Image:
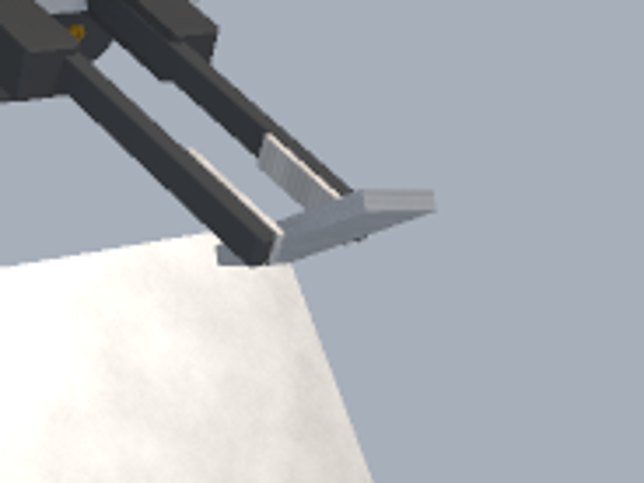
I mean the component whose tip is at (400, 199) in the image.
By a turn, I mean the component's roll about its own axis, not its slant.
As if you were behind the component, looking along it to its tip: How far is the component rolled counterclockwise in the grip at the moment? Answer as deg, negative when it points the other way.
9.1

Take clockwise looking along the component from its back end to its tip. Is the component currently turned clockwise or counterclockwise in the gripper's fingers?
Counterclockwise

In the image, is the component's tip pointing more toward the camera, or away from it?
Toward
